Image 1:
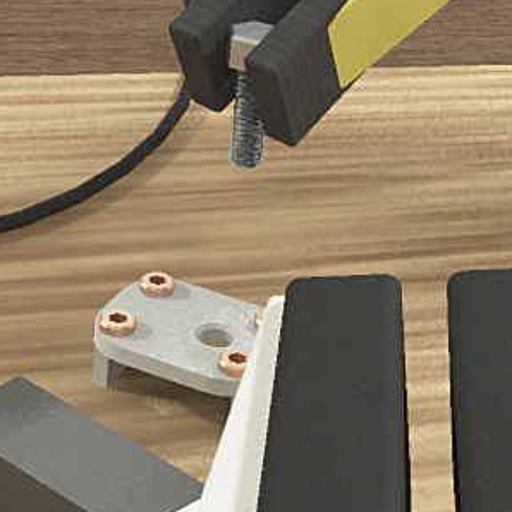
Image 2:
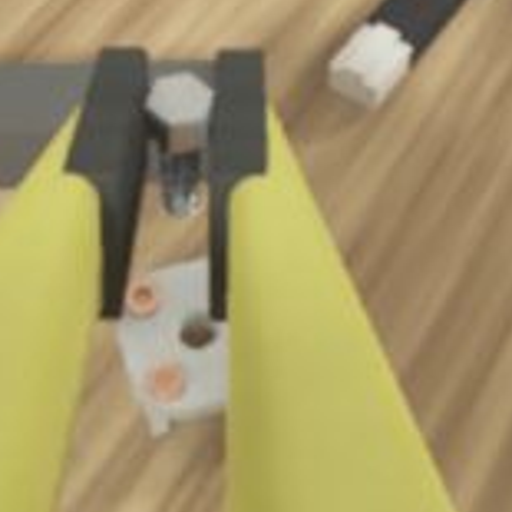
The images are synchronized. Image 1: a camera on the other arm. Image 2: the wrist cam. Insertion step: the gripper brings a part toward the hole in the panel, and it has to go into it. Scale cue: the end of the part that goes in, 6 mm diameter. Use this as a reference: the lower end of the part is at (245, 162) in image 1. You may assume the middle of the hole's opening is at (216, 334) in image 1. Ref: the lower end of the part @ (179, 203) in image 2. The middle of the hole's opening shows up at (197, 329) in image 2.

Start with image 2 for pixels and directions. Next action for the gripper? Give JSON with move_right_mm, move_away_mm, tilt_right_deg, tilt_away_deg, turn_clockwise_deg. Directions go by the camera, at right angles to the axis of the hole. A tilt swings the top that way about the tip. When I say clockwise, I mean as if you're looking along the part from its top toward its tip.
{"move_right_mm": 2.0, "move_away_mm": -0.1, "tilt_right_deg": -2, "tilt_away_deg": 0, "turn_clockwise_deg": 0}
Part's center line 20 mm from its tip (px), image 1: (256, 53)
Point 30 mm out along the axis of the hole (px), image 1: (232, 193)
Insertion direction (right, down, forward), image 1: [-0.12, 0.84, 0.53]
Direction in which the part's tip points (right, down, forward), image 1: [-0.10, 0.85, 0.52]
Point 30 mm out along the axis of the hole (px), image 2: (194, 229)
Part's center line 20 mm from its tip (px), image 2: (180, 117)
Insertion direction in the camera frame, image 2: [-0.02, 0.67, 0.75]
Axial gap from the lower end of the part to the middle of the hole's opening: 36.9 mm
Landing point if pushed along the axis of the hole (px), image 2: (185, 329)
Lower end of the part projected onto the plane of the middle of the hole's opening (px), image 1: (224, 339)
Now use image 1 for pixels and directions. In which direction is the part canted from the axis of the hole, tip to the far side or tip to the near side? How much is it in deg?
Near side, 1°
